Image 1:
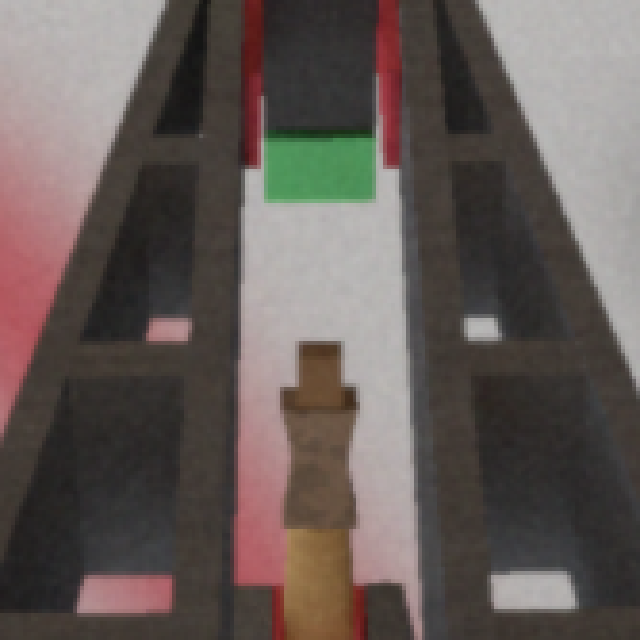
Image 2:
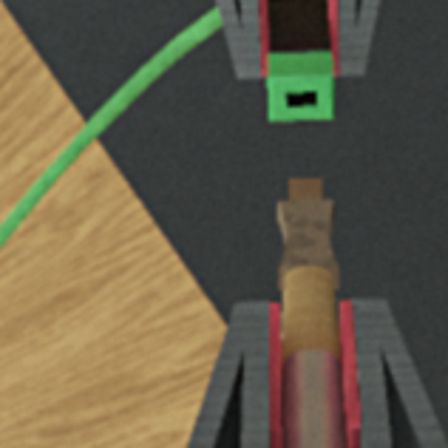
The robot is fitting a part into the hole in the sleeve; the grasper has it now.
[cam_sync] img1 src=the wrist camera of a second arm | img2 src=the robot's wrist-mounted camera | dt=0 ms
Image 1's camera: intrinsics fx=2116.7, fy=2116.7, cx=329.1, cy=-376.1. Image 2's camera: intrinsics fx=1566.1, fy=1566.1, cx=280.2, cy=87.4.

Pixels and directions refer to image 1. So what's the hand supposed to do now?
Shift the part 1.0 mm towards the camera. Then slide it straight in.
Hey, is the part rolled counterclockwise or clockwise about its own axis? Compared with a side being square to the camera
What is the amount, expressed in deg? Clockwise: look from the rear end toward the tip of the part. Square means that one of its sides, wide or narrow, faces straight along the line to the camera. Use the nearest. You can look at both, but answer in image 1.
Hard to tell from this view: somewhere between 25° clockwise and 2° counterclockwise. A closer look or another angle would help.
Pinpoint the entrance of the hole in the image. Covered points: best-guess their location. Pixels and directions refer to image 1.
(319, 177)
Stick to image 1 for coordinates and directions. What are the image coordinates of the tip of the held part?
(319, 349)
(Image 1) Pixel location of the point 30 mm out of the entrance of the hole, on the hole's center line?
(318, 476)
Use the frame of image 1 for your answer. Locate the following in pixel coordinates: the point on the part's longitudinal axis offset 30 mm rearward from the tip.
(319, 621)
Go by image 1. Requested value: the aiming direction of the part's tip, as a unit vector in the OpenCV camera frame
[0.00, -0.91, -0.42]
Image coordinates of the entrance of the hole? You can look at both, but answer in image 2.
(301, 99)
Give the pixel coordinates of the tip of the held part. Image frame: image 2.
(305, 185)
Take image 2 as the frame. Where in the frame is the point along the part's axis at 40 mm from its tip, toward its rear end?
(314, 425)
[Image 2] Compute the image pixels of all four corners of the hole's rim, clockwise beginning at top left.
(285, 92), (317, 90), (317, 106), (285, 107)
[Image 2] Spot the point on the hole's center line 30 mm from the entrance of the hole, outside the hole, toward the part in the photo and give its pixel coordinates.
(306, 240)
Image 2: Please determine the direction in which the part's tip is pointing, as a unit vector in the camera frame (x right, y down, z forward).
[-0.01, -0.50, 0.87]
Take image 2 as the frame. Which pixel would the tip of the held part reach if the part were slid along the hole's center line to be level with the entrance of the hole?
(302, 106)
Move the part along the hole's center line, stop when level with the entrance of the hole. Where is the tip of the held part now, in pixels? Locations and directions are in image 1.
(320, 168)
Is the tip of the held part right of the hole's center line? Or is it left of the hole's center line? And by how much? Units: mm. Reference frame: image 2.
Right, 0.1 mm
